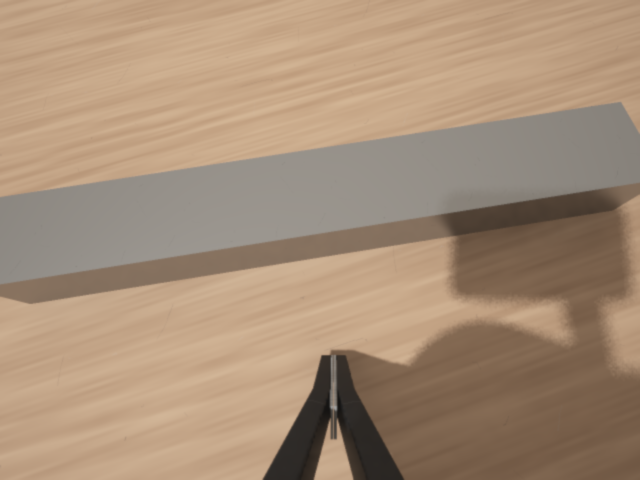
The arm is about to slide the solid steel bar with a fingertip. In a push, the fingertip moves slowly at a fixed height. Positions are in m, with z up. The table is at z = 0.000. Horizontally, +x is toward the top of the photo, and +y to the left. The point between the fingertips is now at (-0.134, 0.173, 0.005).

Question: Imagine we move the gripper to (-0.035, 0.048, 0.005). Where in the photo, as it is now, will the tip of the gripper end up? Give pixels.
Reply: (586, 153)

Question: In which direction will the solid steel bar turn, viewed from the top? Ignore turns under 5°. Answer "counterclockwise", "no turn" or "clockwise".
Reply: counterclockwise
